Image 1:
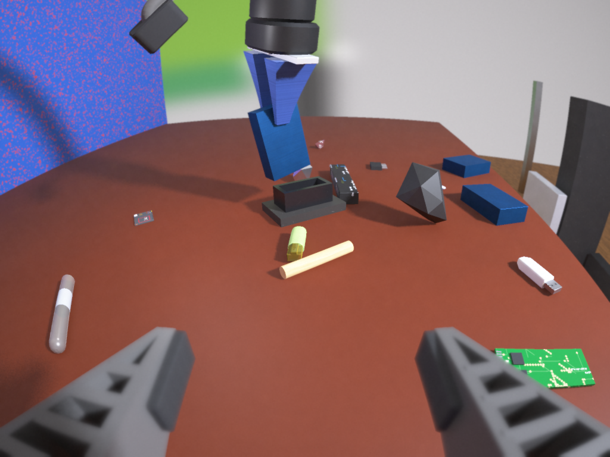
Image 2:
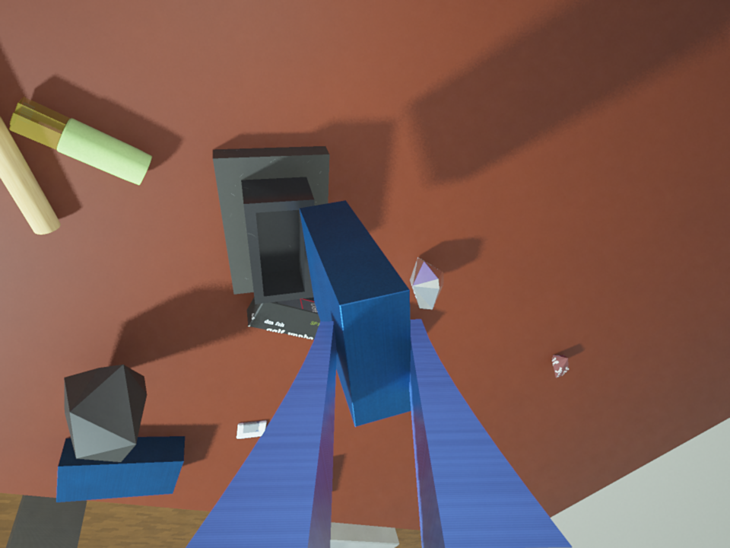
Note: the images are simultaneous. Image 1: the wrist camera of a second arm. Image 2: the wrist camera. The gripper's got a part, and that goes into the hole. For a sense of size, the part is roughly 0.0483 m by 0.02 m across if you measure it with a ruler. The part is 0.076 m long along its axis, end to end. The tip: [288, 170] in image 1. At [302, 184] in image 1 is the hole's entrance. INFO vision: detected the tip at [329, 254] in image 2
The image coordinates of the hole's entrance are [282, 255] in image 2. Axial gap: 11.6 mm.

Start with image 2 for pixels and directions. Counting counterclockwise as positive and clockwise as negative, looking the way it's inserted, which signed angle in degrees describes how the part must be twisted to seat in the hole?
-6°

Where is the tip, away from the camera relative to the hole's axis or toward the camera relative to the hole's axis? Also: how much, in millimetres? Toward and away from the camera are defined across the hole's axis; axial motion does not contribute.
toward, 3 mm

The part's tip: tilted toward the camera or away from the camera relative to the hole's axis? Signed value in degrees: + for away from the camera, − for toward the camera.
+11

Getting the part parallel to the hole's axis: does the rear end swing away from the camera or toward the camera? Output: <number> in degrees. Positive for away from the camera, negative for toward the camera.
+11

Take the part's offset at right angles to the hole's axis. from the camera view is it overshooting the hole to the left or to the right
to the right

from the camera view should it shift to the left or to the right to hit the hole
to the left
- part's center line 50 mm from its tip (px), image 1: [277, 128]
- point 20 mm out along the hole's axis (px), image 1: [302, 166]
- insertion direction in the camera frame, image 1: [0.03, 0.89, 0.46]
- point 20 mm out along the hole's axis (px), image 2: [288, 283]
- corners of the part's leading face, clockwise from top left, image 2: [299, 208], [345, 200], [355, 294], [314, 303]
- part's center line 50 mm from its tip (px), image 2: [358, 316]
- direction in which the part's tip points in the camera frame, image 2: [-0.27, -0.47, 0.84]
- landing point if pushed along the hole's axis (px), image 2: [324, 239]
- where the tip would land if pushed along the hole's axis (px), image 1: [288, 180]
